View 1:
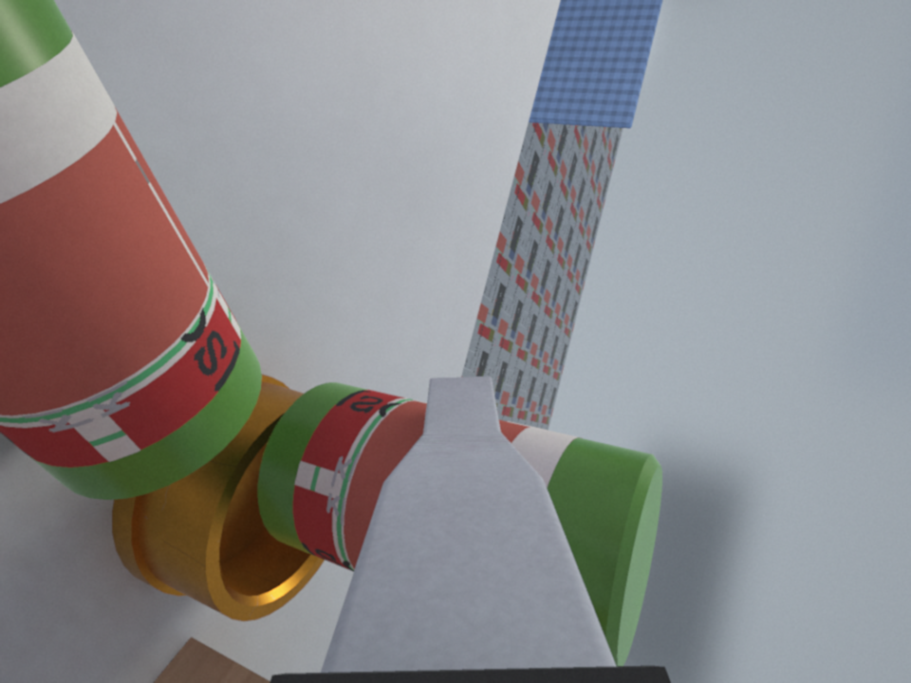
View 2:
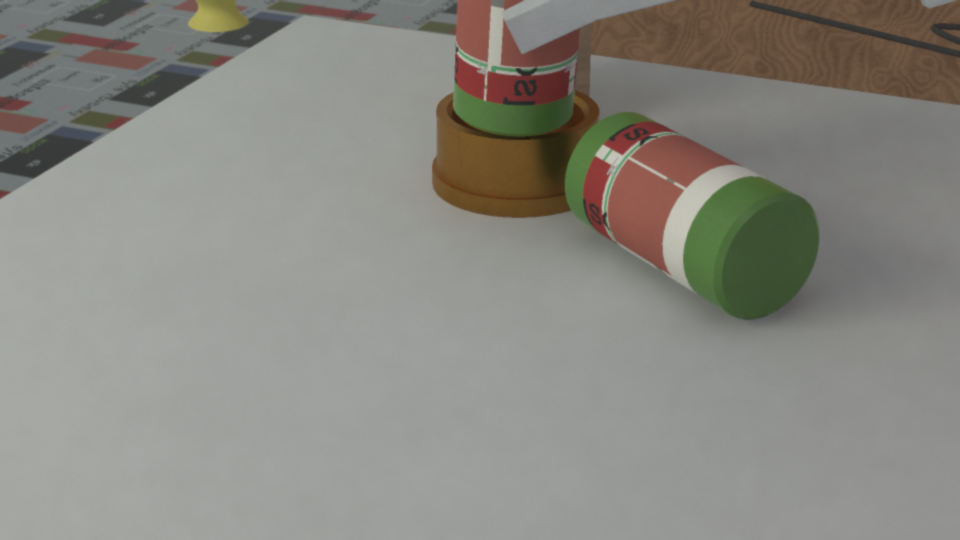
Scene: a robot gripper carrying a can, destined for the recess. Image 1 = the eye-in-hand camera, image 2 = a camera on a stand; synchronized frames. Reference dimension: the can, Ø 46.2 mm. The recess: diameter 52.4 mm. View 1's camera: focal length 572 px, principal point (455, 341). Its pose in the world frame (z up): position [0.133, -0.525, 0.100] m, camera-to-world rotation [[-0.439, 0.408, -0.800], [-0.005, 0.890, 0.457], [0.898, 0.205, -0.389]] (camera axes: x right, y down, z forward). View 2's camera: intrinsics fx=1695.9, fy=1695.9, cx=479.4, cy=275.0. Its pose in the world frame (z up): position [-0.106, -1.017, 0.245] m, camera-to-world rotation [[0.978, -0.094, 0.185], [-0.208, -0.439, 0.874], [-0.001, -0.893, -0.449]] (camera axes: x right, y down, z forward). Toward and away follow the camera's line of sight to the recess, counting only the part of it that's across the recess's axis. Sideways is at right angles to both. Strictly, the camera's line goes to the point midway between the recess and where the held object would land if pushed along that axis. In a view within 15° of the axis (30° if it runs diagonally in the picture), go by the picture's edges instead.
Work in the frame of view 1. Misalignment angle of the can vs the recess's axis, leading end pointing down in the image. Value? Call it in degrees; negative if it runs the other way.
1

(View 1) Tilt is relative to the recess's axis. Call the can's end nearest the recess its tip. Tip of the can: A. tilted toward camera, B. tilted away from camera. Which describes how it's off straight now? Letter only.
B

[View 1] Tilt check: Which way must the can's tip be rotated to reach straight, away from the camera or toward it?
The tip must be rotated 5° toward the camera.

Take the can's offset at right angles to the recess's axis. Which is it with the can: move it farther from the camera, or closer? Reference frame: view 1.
Move it farther from the camera, 8 mm.

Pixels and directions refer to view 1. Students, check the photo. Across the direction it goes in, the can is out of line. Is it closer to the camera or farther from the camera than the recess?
Closer

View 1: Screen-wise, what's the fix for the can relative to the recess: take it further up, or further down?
Take it further down on the screen.

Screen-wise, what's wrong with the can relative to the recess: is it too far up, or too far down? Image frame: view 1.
It's too far up on the screen.
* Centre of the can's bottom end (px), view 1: (314, 460)
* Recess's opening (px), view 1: (295, 506)
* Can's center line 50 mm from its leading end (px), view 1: (471, 509)
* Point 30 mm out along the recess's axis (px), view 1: (381, 541)
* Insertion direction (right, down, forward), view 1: [-0.90, -0.20, 0.39]
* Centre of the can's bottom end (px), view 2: (512, 112)
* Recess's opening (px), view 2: (517, 109)
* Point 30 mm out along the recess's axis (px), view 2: (518, 36)
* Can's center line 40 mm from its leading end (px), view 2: (519, 15)
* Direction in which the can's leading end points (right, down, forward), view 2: [-0.05, 0.86, 0.51]
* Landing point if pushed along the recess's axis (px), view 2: (512, 123)
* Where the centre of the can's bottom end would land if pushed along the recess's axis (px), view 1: (301, 455)

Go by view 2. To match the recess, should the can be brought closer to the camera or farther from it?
Farther

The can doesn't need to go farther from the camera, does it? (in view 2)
Yes, it does.
